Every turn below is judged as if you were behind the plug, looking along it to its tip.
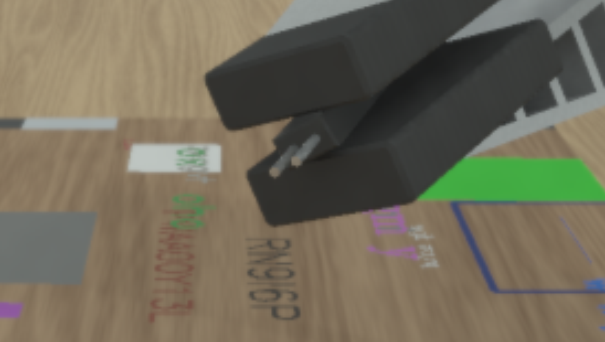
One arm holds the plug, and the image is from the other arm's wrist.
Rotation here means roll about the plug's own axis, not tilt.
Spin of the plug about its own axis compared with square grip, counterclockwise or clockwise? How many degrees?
9° clockwise
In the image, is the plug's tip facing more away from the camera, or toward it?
Toward
